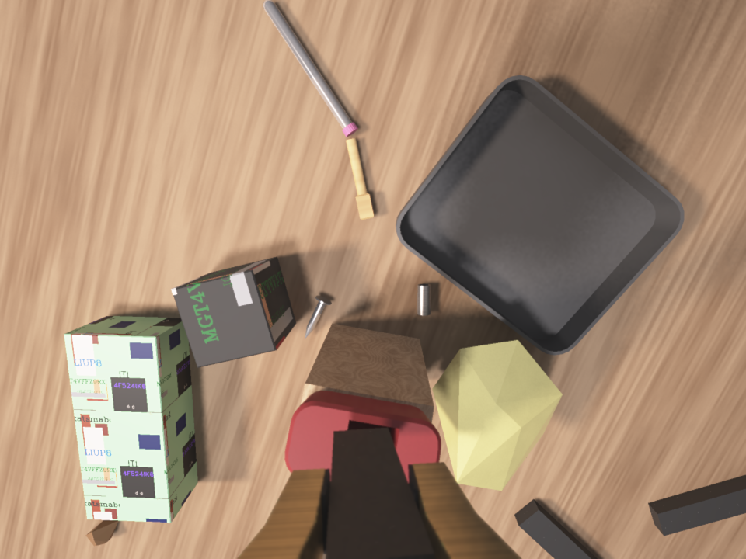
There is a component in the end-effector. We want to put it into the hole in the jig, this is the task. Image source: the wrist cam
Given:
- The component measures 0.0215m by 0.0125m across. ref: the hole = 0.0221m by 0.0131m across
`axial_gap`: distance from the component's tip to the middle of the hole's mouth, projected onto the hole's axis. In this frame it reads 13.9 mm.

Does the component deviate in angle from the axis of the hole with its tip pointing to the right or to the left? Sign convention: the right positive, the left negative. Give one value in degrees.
-3
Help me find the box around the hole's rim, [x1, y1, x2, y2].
[343, 419, 399, 460]
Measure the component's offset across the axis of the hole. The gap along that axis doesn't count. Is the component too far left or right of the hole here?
left
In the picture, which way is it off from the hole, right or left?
left
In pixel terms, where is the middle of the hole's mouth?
(371, 439)
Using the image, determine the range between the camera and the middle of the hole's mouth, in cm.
19.2 cm
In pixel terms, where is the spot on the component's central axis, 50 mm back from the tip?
(370, 506)
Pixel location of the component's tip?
(361, 445)
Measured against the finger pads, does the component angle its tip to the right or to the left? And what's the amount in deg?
left, 3°
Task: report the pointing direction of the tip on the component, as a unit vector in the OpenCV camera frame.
[-0.07, 0.05, 1.00]
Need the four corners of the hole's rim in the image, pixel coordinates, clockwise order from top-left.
(349, 419), (399, 428), (394, 460), (343, 451)
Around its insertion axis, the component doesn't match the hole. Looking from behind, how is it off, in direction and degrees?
Counter-clockwise by 13°
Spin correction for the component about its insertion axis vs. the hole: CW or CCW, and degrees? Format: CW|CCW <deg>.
CW 13
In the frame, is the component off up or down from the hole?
up
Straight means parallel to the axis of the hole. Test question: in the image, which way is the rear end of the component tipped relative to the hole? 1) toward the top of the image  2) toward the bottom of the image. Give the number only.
2
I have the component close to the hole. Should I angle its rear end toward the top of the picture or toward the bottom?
Top
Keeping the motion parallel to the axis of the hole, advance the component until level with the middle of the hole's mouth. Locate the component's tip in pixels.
(361, 437)
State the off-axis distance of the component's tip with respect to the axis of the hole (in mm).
4.5 mm
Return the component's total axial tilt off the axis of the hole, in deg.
6°
